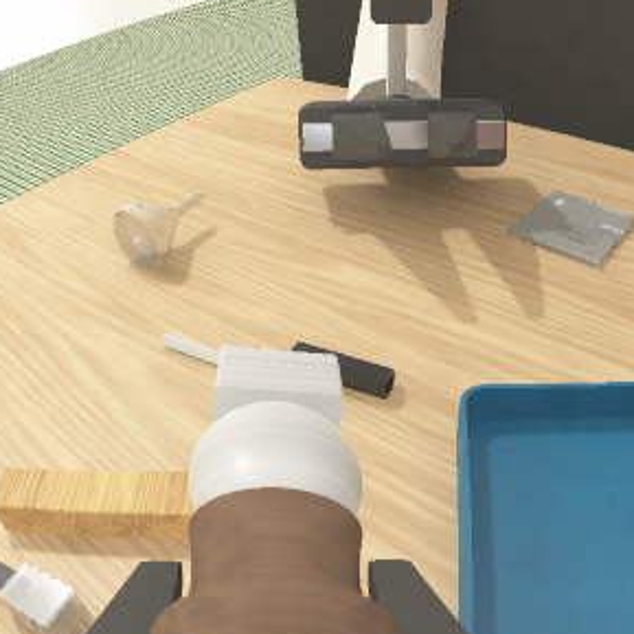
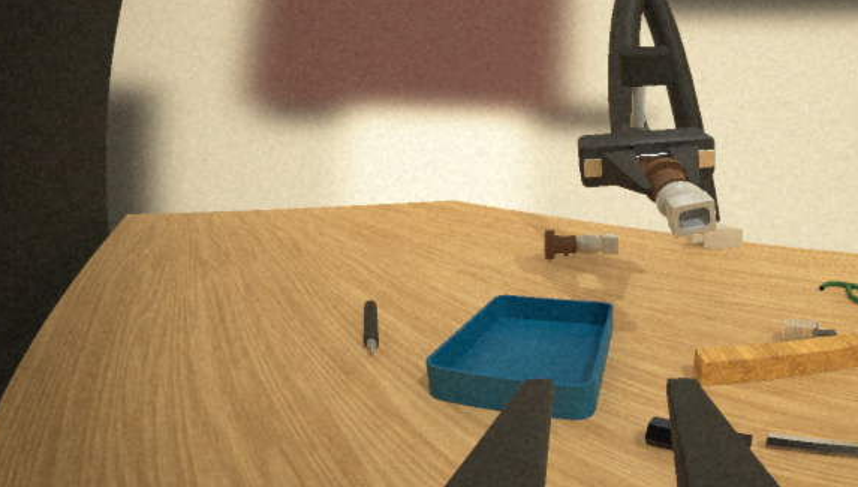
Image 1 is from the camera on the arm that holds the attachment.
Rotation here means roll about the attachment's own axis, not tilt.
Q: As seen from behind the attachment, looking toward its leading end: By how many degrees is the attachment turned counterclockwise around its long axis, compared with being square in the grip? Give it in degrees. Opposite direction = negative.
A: -5
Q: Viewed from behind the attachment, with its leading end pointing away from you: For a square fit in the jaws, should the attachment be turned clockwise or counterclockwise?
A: counterclockwise
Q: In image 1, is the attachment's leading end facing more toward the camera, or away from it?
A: away
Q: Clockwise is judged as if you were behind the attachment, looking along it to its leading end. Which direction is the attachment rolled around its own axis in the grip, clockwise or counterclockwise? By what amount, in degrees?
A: 5° clockwise
